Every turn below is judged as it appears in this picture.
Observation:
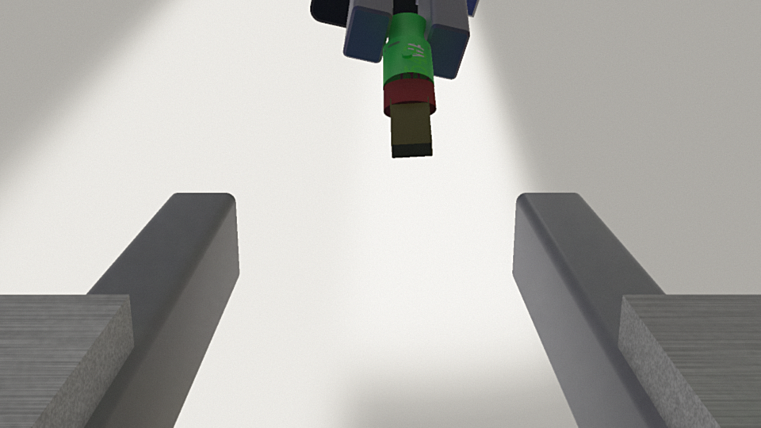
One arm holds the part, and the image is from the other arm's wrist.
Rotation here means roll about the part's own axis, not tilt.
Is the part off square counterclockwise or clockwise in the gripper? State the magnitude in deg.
17° counterclockwise
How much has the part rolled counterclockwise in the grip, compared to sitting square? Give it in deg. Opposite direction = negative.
17
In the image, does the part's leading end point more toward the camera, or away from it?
Toward
